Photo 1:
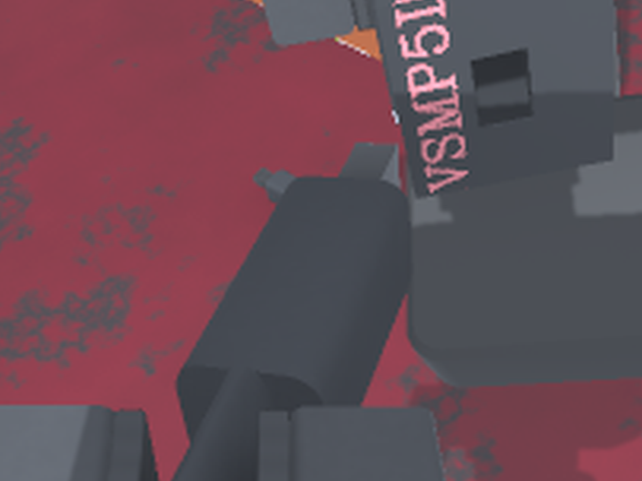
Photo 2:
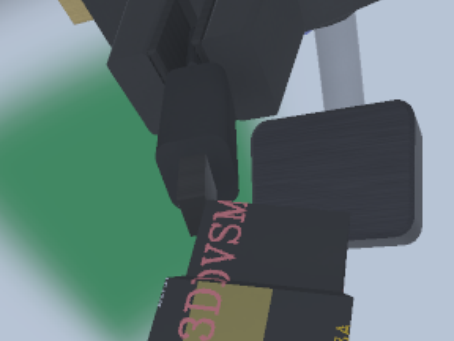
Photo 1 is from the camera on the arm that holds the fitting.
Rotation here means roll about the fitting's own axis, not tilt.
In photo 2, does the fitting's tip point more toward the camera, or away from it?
Toward

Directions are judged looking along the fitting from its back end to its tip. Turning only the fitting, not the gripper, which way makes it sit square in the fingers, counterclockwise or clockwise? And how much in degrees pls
Clockwise, 7 deg

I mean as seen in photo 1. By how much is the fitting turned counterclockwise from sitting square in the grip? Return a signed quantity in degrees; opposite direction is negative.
7
